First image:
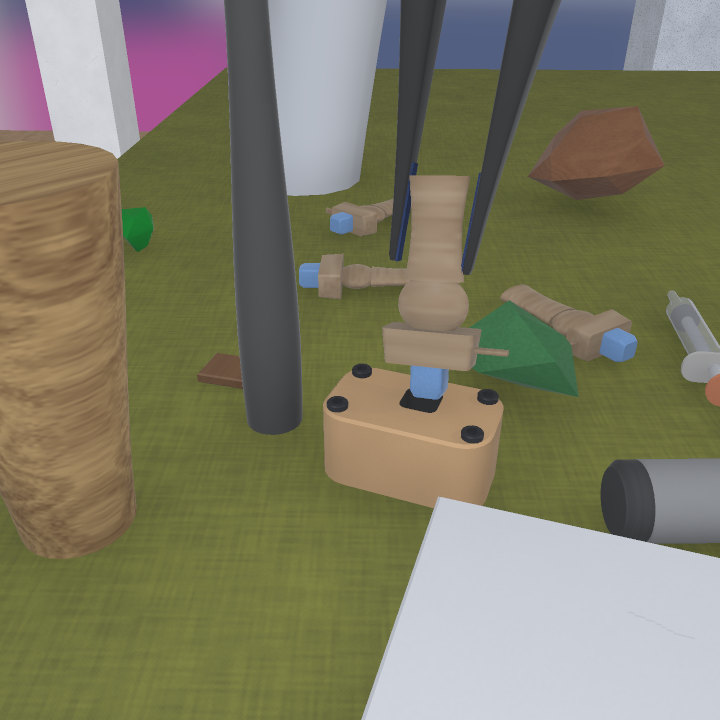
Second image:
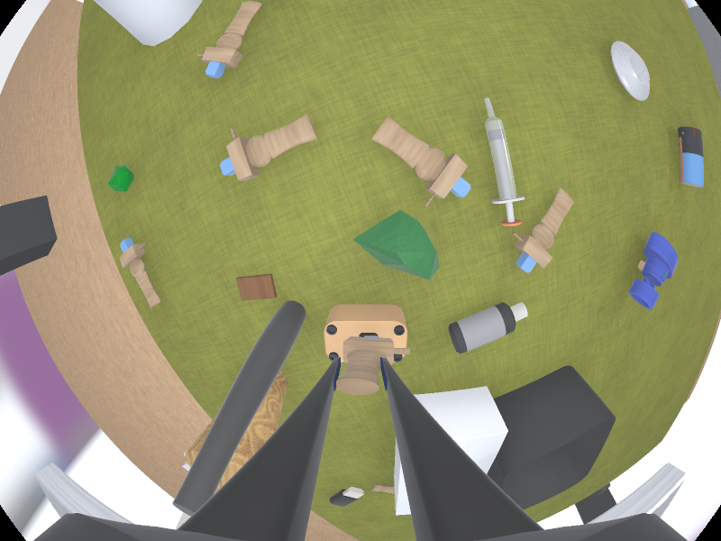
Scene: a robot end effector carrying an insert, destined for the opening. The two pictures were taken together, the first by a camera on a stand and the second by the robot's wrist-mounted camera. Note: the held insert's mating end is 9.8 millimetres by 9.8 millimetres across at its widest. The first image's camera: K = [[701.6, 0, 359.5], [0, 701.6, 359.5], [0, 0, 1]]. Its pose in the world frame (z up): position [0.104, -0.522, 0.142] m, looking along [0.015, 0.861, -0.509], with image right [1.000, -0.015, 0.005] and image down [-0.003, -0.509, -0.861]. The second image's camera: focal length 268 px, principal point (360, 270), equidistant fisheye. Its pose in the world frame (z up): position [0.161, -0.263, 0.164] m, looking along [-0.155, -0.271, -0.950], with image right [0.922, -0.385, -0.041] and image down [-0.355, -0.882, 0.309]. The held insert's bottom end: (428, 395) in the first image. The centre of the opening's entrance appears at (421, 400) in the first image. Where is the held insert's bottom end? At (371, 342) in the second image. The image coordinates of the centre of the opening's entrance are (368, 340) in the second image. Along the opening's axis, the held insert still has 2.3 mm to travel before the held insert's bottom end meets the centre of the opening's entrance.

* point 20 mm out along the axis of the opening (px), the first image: (424, 342)
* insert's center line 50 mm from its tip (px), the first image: (436, 224)
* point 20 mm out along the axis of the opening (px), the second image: (367, 360)
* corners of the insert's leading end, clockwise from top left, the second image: (365, 336), (378, 336), (378, 348), (365, 348)
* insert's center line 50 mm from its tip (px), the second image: (360, 373)
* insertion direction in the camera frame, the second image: [0.04, -0.31, 0.95]
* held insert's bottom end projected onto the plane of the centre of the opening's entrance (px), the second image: (371, 340)
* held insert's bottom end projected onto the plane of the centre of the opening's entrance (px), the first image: (428, 401)

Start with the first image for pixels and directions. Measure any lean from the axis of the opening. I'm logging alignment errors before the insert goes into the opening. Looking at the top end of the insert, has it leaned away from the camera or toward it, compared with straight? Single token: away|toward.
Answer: away

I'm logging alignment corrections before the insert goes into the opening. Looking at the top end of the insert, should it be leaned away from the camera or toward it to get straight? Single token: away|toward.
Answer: toward

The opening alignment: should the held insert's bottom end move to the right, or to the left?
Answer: left

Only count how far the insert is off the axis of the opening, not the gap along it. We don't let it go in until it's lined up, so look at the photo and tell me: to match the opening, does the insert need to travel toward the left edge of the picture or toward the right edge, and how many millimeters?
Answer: Toward the left edge, 2.1 mm

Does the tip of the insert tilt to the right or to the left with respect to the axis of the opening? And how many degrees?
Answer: right, 1 deg
